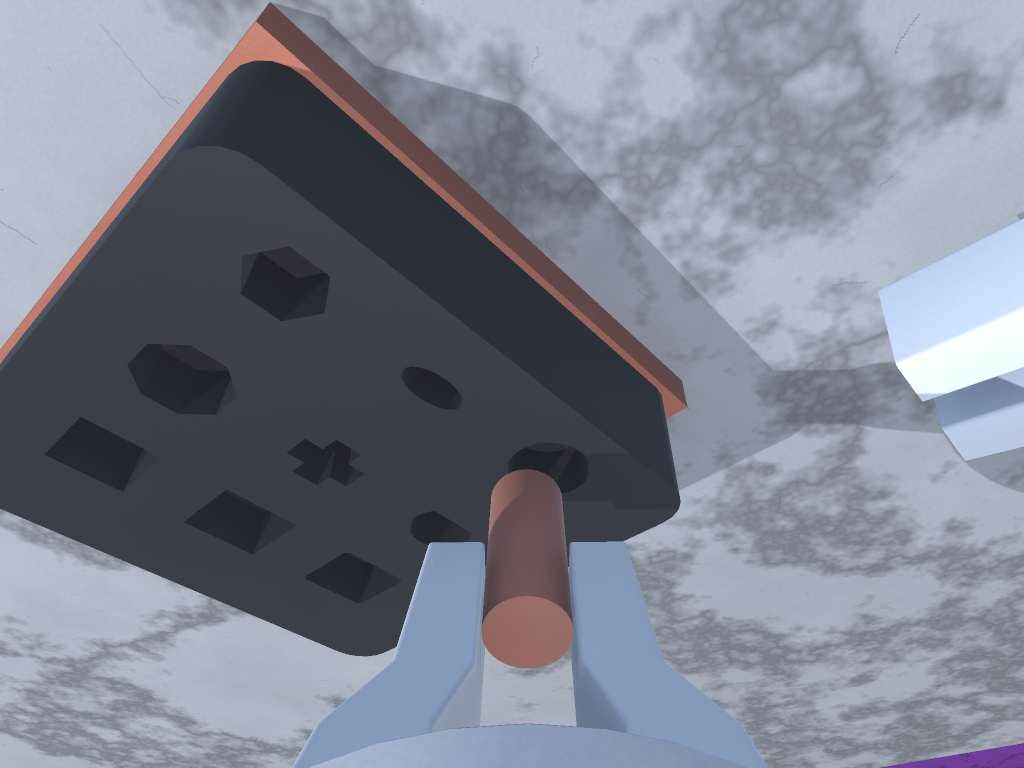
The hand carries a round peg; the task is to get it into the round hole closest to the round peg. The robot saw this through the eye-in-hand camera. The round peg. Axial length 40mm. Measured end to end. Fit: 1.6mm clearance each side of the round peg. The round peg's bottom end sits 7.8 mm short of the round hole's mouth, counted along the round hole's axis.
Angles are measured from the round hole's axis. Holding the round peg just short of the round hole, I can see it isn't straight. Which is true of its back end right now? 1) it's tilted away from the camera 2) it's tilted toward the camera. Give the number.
2
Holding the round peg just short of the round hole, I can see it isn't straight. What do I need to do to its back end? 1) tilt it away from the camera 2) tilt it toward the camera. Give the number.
1
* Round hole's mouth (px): [548, 470]
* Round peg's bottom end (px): [526, 500]
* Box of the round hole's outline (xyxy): [506, 442, 590, 495]
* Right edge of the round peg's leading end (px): [561, 499]
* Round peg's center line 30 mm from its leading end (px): [527, 593]
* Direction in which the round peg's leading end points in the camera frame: [0.01, -0.40, 0.92]
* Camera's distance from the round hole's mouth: 16.3 cm
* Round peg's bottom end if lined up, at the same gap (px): [549, 499]
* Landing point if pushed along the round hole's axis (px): [526, 471]
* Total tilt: 22 degrees
